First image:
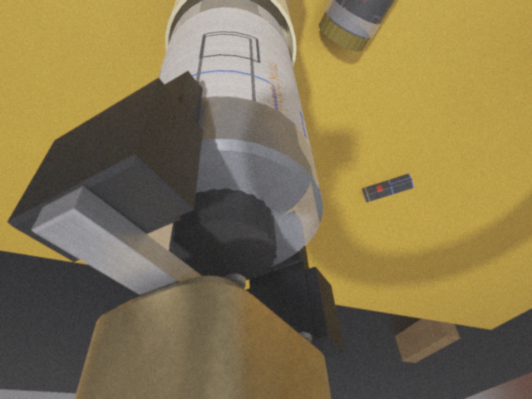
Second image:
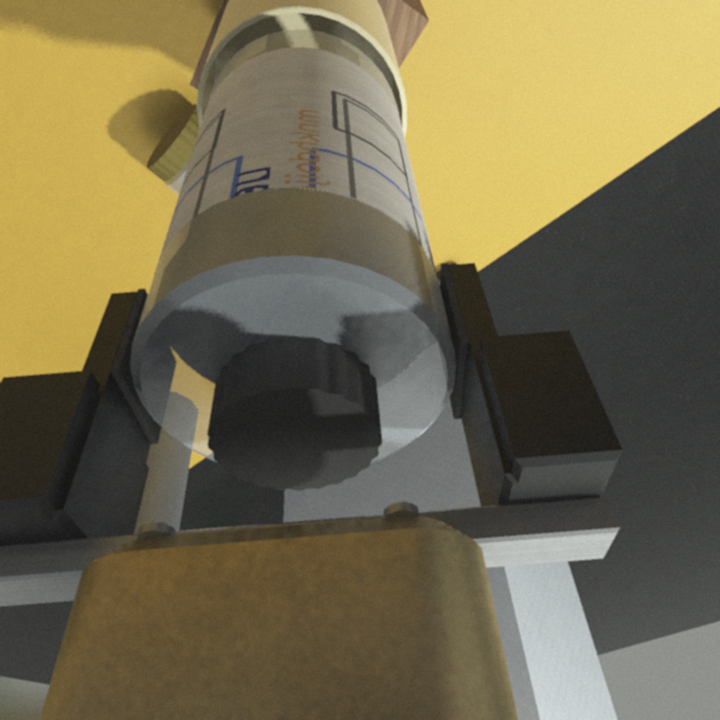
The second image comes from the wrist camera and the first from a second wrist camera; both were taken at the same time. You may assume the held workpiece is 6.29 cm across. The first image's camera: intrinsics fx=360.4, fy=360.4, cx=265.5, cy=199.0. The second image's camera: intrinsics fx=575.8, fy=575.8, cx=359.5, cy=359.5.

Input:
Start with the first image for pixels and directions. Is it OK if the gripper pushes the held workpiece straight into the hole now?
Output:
Yes. It's lined up and straight, so slide it straight in.
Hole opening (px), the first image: (231, 53)
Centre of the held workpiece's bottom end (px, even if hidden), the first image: (230, 59)
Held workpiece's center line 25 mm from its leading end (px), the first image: (229, 82)
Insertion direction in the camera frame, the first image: [-0.05, -0.72, 0.69]
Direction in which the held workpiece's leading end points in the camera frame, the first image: [-0.05, -0.72, 0.69]
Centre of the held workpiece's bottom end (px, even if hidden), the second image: (304, 131)
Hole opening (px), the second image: (303, 124)
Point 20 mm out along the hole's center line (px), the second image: (302, 152)
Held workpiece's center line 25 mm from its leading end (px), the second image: (303, 168)
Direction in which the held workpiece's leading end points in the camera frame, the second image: [-0.05, -0.72, 0.69]
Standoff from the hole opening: 6.7 mm
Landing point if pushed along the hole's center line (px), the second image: (305, 122)
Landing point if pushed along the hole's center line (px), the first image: (230, 53)
